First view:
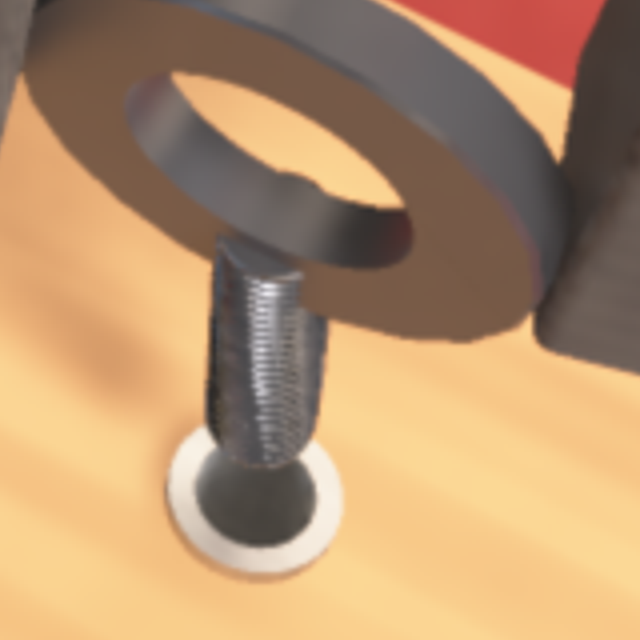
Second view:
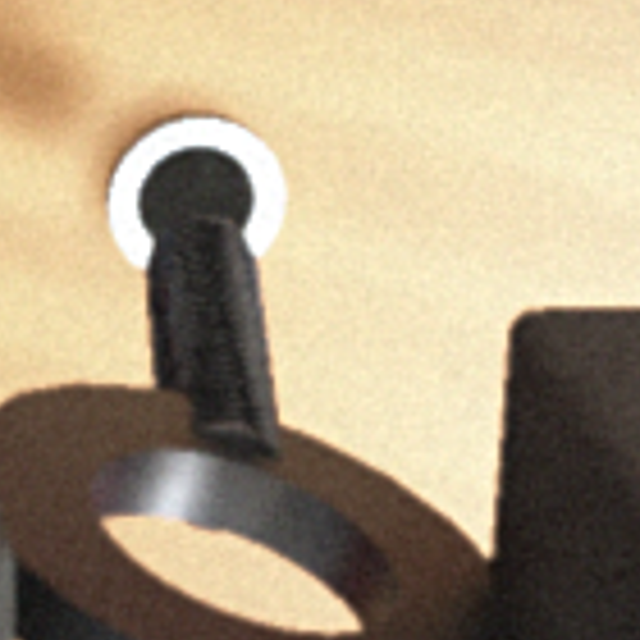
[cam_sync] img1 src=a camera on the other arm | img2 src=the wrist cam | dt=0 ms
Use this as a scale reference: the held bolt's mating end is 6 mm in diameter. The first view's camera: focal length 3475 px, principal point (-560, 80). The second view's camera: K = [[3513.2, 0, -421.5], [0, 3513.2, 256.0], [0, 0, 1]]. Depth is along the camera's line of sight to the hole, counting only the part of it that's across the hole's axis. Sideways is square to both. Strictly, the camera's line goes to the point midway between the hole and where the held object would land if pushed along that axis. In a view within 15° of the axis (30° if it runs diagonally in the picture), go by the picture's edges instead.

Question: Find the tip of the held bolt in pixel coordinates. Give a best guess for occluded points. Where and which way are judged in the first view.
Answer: (260, 418)

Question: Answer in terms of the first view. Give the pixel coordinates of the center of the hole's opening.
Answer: (255, 492)

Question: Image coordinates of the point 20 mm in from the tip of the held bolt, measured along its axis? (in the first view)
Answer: (274, 261)

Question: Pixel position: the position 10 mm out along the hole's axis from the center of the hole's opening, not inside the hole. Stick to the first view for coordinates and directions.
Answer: (287, 416)

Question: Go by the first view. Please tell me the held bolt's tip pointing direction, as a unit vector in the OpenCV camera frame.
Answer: [0.17, 0.46, 0.87]

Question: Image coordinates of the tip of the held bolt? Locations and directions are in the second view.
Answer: (201, 263)

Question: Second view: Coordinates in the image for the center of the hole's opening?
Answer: (196, 202)

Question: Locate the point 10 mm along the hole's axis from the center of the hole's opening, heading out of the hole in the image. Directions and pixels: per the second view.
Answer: (227, 264)

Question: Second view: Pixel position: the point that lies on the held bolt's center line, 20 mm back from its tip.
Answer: (218, 438)

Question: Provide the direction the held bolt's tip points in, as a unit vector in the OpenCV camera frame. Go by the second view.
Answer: [0.12, -0.42, 0.90]

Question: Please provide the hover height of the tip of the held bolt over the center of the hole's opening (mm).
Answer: 9.3

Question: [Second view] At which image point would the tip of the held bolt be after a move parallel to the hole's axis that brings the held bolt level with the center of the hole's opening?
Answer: (173, 205)

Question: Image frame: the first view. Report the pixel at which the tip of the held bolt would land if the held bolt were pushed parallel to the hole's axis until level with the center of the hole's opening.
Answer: (232, 489)

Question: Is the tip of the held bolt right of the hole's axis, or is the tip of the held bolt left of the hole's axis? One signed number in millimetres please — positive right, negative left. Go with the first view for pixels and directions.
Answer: -1.2

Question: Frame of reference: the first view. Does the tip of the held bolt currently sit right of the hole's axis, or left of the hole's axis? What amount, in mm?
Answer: 1.2 mm left

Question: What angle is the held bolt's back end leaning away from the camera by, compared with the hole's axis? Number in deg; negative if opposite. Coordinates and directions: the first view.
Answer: -6

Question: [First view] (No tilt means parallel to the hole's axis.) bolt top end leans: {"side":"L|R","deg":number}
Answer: {"side":"L","deg":6}

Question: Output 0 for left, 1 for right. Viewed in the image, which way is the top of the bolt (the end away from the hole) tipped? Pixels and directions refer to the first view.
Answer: 0

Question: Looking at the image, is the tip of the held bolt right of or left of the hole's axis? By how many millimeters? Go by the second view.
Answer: 1.2 mm left
